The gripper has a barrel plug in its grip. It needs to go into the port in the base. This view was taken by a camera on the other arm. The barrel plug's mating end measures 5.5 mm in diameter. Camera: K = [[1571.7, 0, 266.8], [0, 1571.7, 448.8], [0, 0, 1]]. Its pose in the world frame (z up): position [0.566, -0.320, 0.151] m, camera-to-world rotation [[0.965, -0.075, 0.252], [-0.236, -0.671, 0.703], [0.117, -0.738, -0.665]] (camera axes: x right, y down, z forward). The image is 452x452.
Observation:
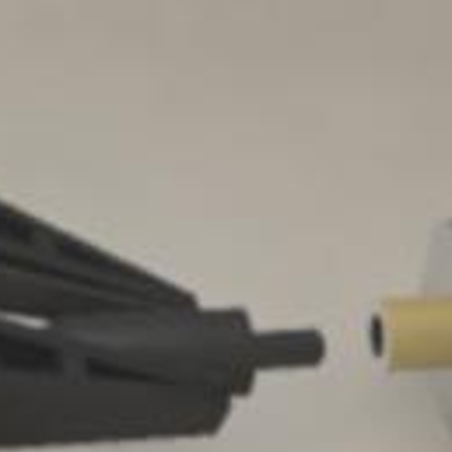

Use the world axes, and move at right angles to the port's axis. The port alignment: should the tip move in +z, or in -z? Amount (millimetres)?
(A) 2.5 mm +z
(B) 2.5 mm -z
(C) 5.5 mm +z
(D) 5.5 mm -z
A
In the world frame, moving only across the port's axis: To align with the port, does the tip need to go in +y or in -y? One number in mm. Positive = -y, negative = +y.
1.3
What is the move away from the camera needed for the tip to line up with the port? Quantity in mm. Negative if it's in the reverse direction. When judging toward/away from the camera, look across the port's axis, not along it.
-2.5
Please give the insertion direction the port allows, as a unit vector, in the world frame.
[1.00, 0.00, 0.00]
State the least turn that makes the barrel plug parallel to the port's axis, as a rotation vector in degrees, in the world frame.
[0, 0, 0]
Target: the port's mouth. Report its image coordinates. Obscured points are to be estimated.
(377, 336)
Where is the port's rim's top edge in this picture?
(376, 313)
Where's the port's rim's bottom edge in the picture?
(378, 358)
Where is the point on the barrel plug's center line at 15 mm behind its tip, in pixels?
(216, 353)
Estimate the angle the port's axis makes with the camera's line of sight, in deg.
71
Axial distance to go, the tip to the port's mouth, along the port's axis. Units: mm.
7.3 mm
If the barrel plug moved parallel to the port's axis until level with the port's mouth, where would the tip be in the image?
(371, 344)
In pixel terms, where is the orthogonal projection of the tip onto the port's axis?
(326, 339)
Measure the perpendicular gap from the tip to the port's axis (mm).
2.8
